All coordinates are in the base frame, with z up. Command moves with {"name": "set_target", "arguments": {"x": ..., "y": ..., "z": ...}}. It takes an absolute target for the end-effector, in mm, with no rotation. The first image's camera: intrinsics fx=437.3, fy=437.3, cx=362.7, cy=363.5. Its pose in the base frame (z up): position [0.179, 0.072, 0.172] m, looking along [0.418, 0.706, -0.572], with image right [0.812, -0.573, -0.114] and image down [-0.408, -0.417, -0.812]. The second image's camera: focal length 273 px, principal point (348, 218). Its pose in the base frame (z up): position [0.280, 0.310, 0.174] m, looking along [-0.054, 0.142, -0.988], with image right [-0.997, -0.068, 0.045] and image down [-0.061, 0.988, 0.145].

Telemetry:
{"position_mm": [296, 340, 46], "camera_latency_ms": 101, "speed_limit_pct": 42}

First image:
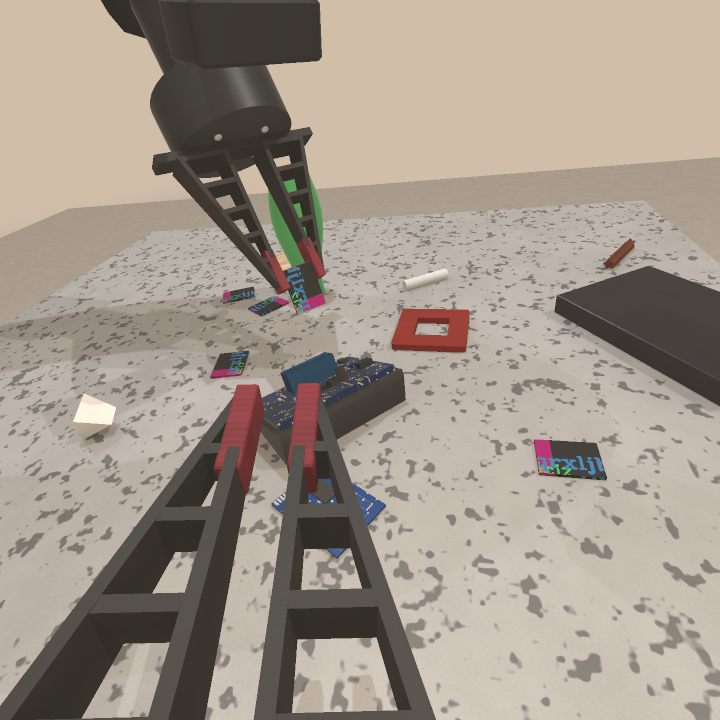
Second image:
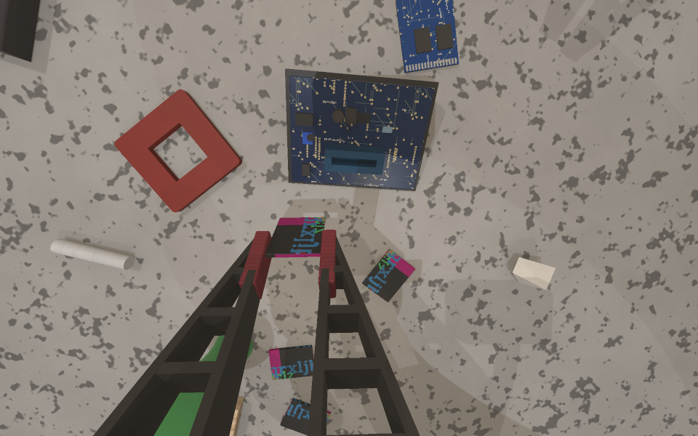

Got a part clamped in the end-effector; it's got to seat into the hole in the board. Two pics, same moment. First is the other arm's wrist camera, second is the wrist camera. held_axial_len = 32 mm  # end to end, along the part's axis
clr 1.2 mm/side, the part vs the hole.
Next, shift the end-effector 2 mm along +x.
{"name": "set_target", "arguments": {"x": 298, "y": 340, "z": 46}}
